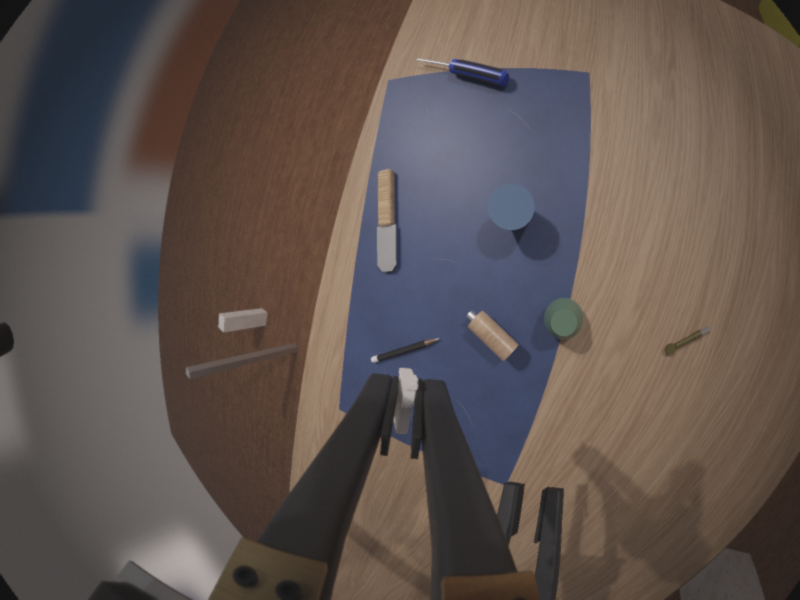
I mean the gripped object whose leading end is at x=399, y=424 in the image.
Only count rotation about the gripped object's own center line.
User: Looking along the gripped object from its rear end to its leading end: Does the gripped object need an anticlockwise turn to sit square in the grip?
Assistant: No
